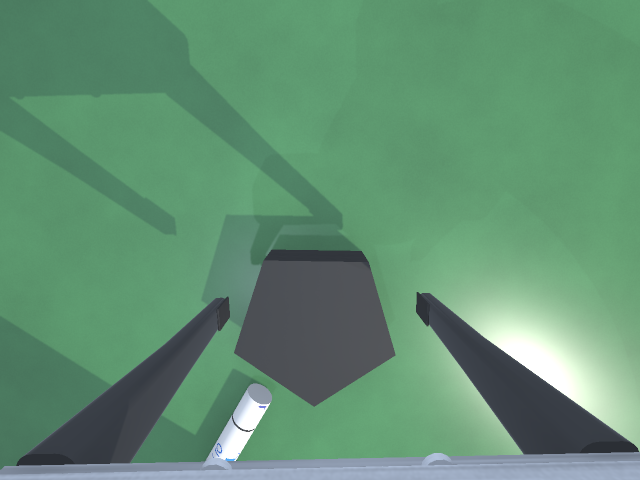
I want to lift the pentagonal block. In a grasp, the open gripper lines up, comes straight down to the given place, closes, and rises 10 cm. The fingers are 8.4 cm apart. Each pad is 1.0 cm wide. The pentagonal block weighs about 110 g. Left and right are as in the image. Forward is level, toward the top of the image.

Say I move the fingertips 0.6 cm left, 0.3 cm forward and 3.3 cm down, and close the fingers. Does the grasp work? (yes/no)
yes
